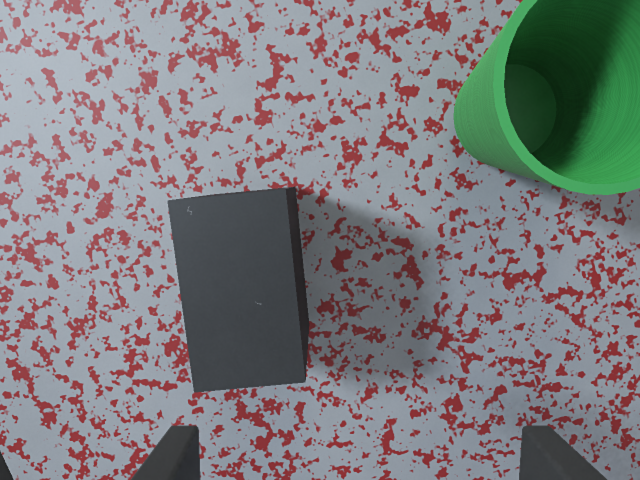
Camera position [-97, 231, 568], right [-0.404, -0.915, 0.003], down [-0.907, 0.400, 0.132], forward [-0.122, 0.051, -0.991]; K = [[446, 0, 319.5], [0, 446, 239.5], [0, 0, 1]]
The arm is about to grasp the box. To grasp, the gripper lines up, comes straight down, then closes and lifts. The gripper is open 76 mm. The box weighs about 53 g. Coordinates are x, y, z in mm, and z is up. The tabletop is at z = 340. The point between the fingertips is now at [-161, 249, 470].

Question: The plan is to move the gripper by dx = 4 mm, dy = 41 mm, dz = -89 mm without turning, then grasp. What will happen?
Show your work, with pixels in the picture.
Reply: Open fingertips: [164, 360] and [337, 360]
Their height above the table: 41 mm
Way in: clear.
The fingers overlap it by 27 mm from their tips.
Width at the pads: 42 mm
Once gripped, the pads press on it head-on.
Weight: about 53 g
Center of mass: [252, 274], 35 mm horizontally from the middle of where it's gripped
The pads can hold that.
Answer: It's held firmly, and lifts cleanly.
